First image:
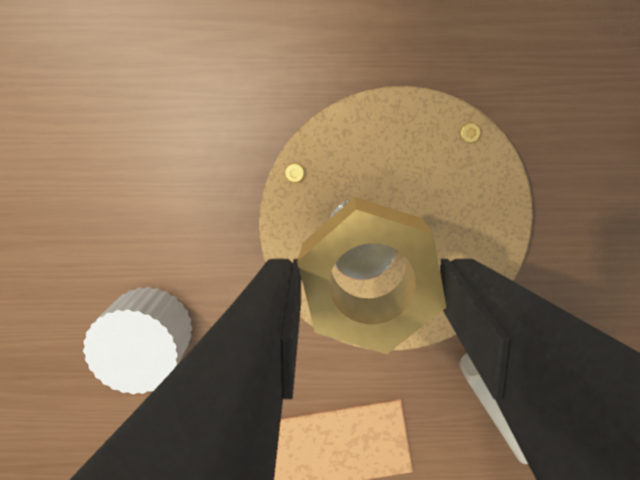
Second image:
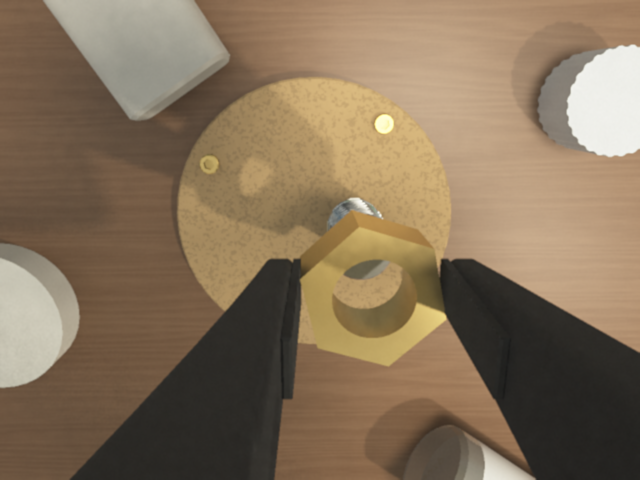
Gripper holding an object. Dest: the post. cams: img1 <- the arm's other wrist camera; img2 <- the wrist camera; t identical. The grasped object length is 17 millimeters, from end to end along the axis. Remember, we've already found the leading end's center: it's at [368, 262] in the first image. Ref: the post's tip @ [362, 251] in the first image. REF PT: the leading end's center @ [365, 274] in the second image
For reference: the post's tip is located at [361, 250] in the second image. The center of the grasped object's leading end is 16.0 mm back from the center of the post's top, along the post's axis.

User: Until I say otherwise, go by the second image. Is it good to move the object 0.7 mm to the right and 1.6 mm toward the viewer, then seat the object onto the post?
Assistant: Not yet. Tilt the object's tail end 2 degrees to the left, pivoting on its leading end. Then make that move, and push it straight on.
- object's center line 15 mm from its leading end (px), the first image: [371, 281]
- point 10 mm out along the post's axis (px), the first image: [365, 261]
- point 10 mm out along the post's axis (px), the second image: [364, 261]
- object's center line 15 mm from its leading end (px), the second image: [373, 296]
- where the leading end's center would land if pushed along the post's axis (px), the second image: [360, 256]
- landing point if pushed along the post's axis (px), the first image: [363, 245]
